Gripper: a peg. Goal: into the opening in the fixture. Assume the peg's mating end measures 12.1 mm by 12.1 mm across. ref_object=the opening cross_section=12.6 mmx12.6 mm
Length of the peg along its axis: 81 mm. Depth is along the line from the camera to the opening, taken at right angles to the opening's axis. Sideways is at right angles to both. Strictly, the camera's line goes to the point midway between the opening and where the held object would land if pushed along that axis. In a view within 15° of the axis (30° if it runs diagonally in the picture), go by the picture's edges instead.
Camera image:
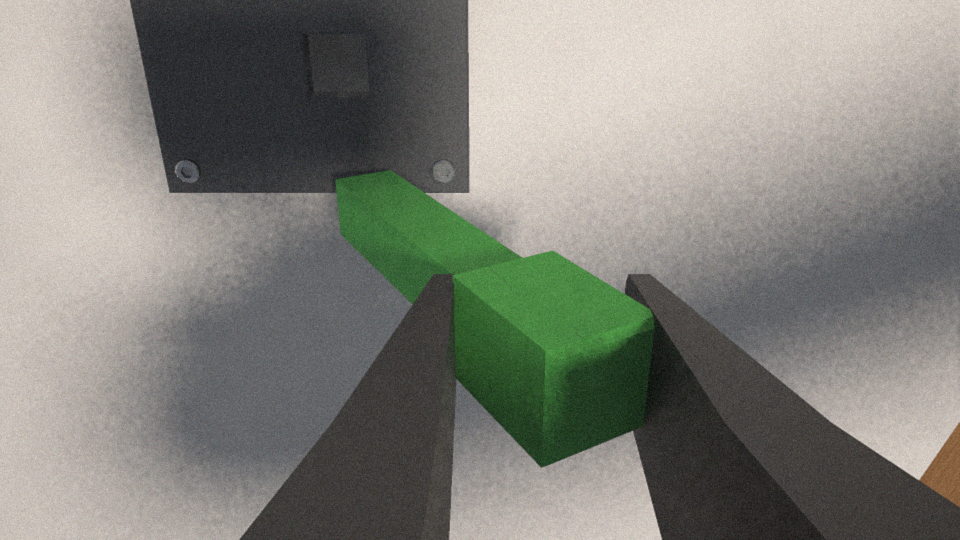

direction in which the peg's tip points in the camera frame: [-0.49, -0.37, 0.79]
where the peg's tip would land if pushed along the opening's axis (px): [368, 190]
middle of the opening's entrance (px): [336, 66]
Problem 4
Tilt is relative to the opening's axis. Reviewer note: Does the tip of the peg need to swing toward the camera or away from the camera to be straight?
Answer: The tip needs to swing 18° toward the camera.
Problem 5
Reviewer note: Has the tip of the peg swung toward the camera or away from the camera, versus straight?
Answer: The tip has swung 18° away from the camera.
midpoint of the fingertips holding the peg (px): [539, 324]
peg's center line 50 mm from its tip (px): [481, 295]
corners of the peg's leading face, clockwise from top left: [338, 181], [385, 173], [388, 219], [342, 228]
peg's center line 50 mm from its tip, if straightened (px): [316, 323]
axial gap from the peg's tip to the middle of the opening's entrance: 0.0065 m
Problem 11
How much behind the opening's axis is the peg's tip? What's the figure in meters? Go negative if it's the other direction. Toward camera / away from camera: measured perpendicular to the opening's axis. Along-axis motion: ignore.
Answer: +0.0201
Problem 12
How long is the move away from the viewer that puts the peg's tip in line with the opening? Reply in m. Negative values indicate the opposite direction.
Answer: -0.0201
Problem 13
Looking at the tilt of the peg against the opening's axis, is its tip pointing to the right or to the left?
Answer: left
